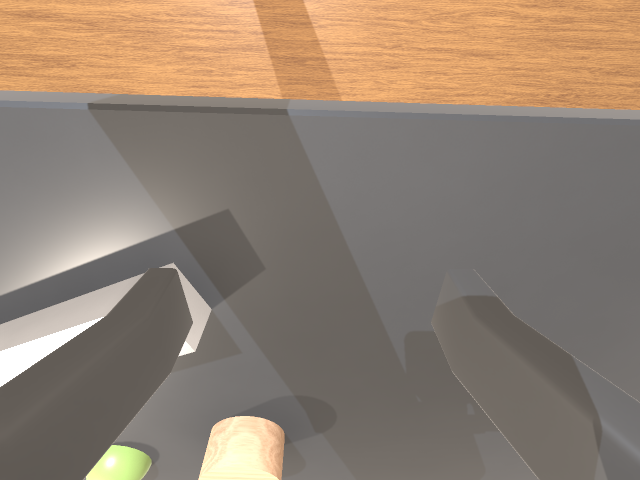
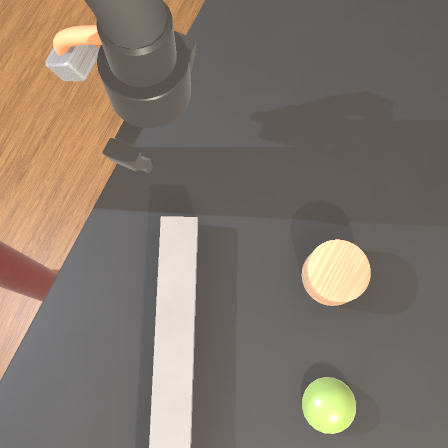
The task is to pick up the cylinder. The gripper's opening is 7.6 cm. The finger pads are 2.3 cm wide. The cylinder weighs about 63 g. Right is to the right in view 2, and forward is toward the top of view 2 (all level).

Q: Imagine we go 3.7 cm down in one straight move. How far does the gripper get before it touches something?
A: All the way
